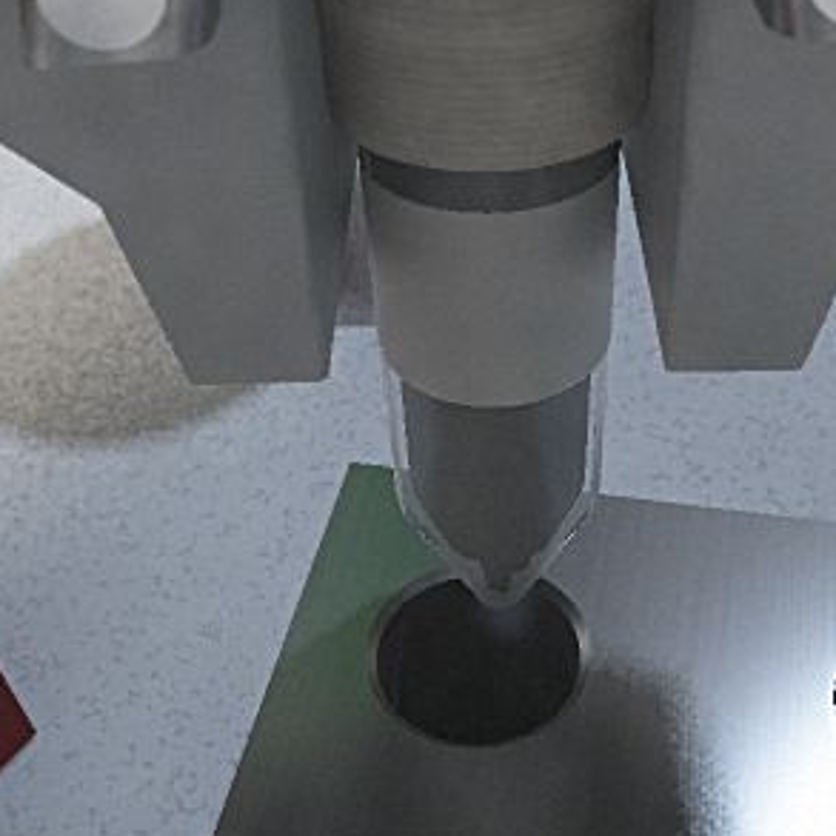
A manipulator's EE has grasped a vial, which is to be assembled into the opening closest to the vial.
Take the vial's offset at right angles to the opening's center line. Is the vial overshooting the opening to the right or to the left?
right

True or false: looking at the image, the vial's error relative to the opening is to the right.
True

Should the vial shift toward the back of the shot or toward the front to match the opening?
Toward the front

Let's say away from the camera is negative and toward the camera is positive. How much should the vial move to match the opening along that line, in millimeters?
+4 mm
